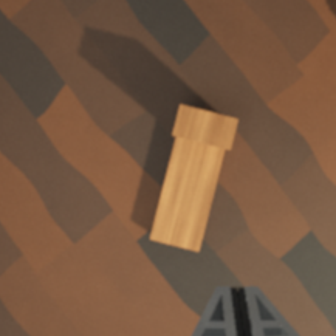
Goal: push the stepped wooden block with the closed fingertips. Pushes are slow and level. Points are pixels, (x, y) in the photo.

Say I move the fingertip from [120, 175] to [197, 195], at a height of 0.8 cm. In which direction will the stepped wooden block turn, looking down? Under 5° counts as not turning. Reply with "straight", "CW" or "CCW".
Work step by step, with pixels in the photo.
In the photo, it goes mostly right.
The center of mass is at [196, 160].
The push's line passes below the center of mass.
Pushing right, below the center of mass, turns it counterclockwise.
Answer: CCW
